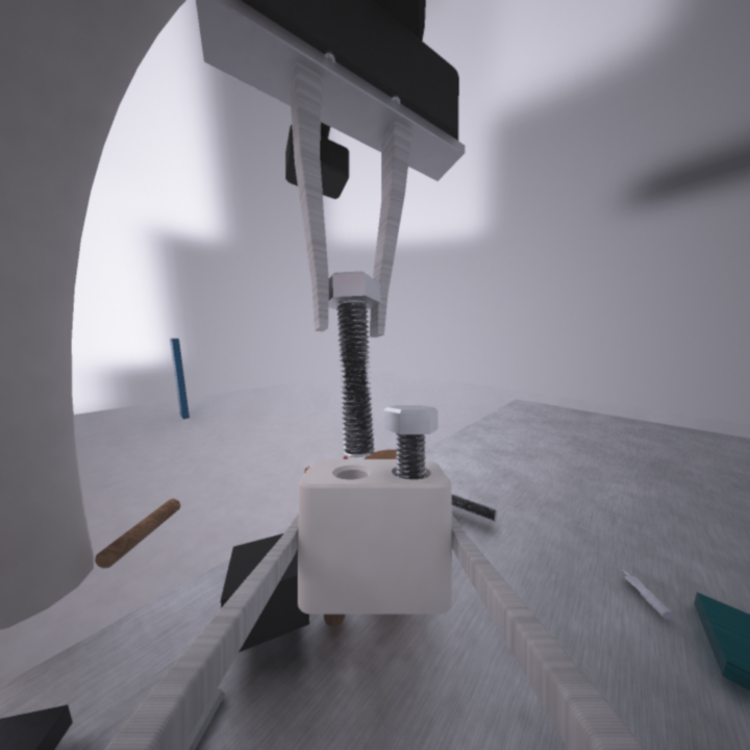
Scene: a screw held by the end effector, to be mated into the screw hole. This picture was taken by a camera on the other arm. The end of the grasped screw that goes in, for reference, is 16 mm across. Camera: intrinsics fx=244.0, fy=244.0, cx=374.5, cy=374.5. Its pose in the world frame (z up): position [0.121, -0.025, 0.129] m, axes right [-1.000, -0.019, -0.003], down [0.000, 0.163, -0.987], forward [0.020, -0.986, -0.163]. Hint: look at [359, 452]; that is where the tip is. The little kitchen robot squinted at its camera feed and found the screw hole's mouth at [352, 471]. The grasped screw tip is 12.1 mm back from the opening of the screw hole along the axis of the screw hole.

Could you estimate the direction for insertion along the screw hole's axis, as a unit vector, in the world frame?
[0.00, 0.18, -0.98]
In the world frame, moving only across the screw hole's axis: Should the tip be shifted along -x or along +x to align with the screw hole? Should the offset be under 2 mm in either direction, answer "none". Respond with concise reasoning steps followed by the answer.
Move right ≈ -3.6 mm, along [-1.00, -0.10, -0.02]
Move farther from the camera ≈ 7.4 mm, along [0.10, -0.98, -0.18]
x: -3.6 × -1.0 + 7.4 × 0.1 = 4.3 mm
Answer: +x
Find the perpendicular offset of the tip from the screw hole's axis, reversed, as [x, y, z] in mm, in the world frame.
[4.4, -6.9, -1.3]
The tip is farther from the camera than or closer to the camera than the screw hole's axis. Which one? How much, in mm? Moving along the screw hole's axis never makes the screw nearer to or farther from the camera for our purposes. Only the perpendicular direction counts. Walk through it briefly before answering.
Tip at [359, 452], screw hole at [352, 471]
Gap along the axis ≈ 12.1 mm
Pushed straight in, it lands at [359, 476]
Its miss has a component of 5.5 px closer to the camera
Scale that way ≈ 0.75 px/mm
Offset = 5.5 / 0.75 = 7.3 mm
Answer: 7.3 mm closer
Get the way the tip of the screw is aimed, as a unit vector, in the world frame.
[-0.05, 0.16, -0.99]
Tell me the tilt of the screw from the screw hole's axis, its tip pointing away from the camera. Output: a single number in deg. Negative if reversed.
1
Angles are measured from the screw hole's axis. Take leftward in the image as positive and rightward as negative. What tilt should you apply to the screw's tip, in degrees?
3°
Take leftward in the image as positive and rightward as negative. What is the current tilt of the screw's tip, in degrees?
-3°
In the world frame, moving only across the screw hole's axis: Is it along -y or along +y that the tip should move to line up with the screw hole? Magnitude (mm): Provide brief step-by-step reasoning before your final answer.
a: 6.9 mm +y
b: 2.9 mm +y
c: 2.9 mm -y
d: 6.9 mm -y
Move right ≈ -3.6 mm, along [-1.00, -0.10, -0.02]
Move farther from the camera ≈ 7.4 mm, along [0.10, -0.98, -0.18]
y: -3.6 × -0.1 + 7.4 × -0.98 = -6.9 mm
Answer: d
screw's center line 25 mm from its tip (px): [356, 402]
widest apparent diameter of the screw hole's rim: 32 px
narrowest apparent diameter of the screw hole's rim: 12 px
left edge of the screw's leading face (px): [344, 453]
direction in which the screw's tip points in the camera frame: [0.05, 1.00, 0.00]
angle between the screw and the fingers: 4 deg
